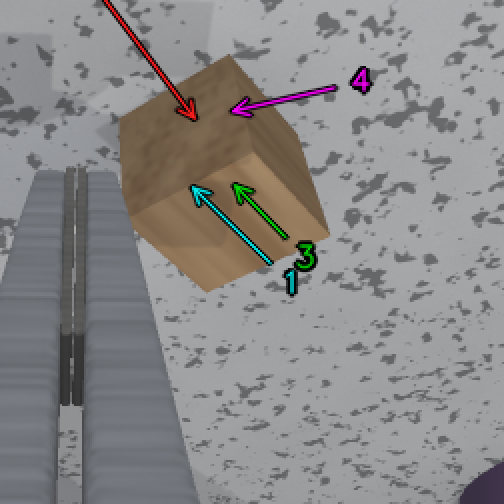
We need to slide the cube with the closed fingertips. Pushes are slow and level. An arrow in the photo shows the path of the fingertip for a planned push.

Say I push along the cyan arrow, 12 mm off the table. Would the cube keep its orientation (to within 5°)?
No
